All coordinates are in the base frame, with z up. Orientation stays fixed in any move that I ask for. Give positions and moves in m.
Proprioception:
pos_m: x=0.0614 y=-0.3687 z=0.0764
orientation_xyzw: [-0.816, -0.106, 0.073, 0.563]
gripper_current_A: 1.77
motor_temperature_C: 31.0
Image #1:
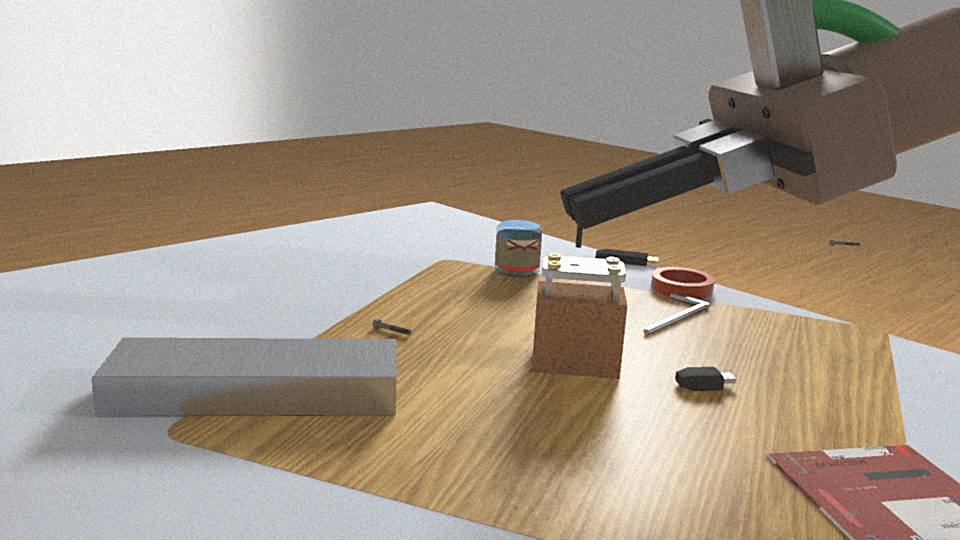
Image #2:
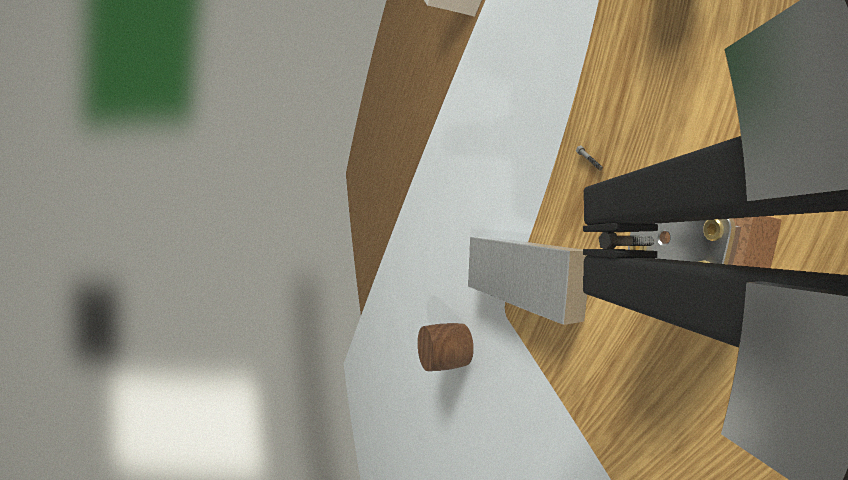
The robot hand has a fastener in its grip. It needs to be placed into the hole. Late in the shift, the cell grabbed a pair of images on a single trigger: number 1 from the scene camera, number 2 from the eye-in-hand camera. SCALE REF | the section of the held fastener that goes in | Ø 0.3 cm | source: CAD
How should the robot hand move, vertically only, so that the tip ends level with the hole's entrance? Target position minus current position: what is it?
x=0.0000 y=0.0000 z=-0.0089
